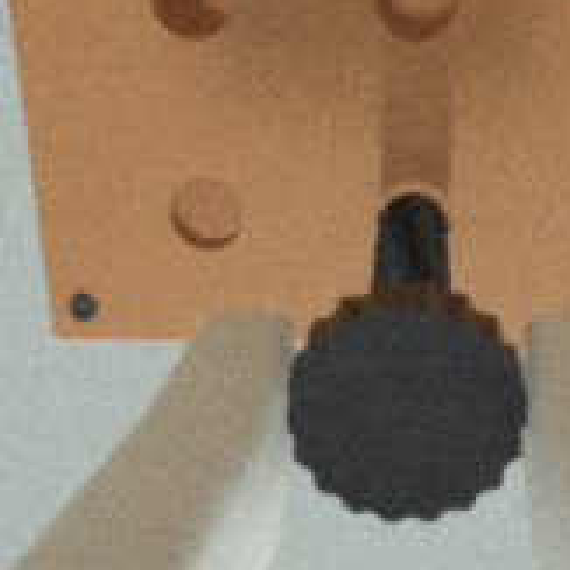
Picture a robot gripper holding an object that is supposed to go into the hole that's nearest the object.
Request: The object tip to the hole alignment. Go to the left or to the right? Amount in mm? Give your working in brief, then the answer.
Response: Tip at (412, 224), hole at (414, 218)
Gap along the axis ≈ 3.7 mm
Pushed straight in, it lands at (413, 216)
Its miss has a component of 0.3 px to the left
Scale that way ≈ 7.0 px/mm
Offset = 0.3 / 7.0 = 0.0 mm
Answer: 0.0 mm
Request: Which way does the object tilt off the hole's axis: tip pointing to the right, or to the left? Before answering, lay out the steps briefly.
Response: Tip at (412, 224)
50 mm back along its center line: (407, 379)
If it were straight, that would be at (388, 378)
The difference has a component of 18.9 px to the right
At about 9.6 px/mm, that's 18.9 / 9.6 = 2.0 mm
Its rear end leans asin(2.0 / 50) = 2° that way, so its tip points to the left
Answer: left
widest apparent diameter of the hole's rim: 77 px
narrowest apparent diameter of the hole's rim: 74 px
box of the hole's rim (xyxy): [375, 180, 452, 254]
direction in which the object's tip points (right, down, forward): [0.04, -0.46, 0.89]
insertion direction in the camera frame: [0.08, -0.45, 0.89]
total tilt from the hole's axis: 2 degrees
